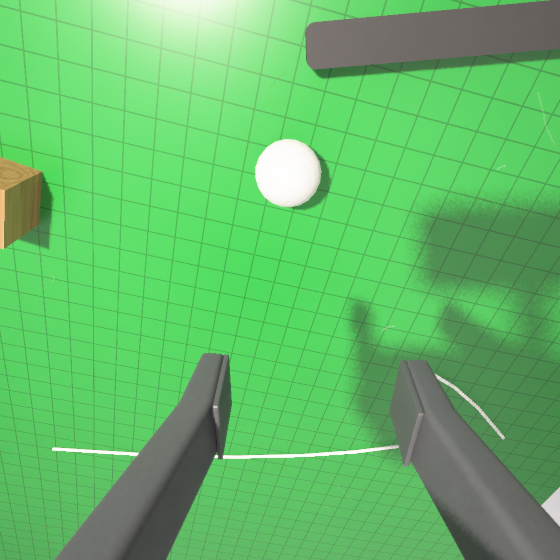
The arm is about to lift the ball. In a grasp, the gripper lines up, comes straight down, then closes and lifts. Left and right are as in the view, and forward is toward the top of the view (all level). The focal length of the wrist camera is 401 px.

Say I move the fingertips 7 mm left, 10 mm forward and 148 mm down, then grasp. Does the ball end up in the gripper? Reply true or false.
false
